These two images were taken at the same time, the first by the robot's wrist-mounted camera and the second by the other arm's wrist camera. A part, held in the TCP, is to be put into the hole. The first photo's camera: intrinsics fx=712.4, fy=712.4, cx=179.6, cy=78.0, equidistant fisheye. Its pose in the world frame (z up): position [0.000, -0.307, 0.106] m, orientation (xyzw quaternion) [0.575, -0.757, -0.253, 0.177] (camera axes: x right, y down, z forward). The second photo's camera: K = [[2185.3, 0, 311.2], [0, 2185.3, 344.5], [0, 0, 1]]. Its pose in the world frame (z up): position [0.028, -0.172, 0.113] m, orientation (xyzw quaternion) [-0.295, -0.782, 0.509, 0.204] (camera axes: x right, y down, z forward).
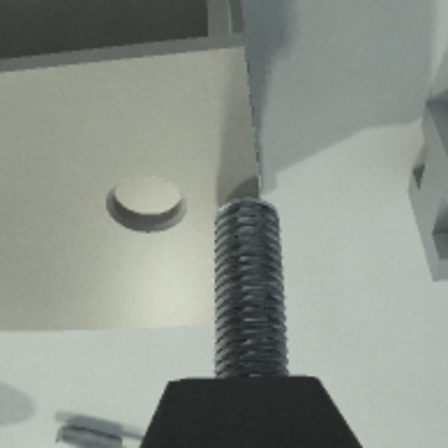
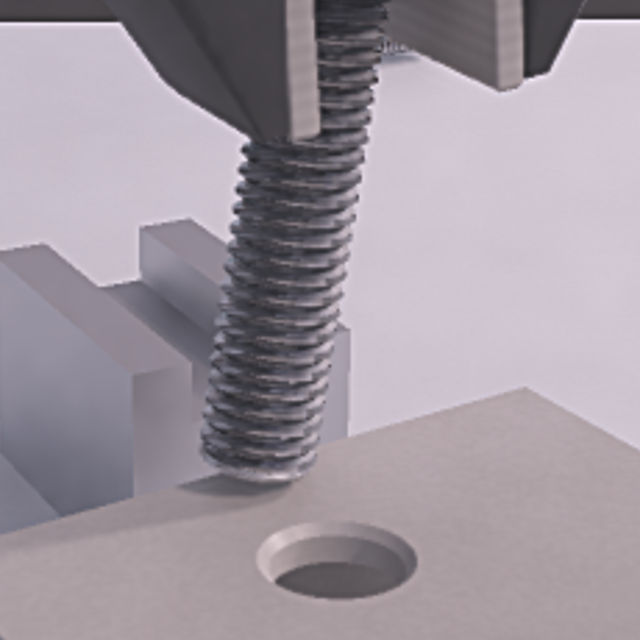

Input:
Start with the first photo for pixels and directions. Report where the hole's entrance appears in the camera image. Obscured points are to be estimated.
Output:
[146, 205]
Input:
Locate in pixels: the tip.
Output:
[246, 215]
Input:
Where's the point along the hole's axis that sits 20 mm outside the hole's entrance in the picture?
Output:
[138, 313]
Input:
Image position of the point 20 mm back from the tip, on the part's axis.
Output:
[250, 336]
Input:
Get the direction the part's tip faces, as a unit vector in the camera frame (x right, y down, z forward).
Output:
[0.03, -0.70, 0.72]
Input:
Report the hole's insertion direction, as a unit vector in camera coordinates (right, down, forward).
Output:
[0.02, -0.59, 0.81]
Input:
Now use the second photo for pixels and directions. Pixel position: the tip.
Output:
[256, 459]
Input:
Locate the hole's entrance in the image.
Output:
[337, 558]
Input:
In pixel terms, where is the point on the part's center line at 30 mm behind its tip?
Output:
[310, 106]
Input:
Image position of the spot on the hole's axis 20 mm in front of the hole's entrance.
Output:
[343, 318]
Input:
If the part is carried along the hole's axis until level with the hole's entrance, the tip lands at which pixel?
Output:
[255, 477]
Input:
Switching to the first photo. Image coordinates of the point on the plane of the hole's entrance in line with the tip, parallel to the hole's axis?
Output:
[245, 207]
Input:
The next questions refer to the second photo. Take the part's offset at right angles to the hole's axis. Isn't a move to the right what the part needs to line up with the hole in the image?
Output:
Yes
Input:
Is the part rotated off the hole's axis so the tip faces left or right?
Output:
Left
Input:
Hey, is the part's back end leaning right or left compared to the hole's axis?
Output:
Right
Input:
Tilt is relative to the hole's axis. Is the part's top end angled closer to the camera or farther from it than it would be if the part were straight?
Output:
It's angled farther from the camera.
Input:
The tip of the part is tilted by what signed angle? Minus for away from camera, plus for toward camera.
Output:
+4°
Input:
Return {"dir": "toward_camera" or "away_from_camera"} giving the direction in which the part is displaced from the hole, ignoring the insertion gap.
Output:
{"dir": "away_from_camera"}
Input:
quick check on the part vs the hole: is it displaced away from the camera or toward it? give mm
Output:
away from the camera, 13 mm
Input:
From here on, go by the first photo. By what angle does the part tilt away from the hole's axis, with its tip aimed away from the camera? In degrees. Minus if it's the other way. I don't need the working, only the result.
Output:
-8
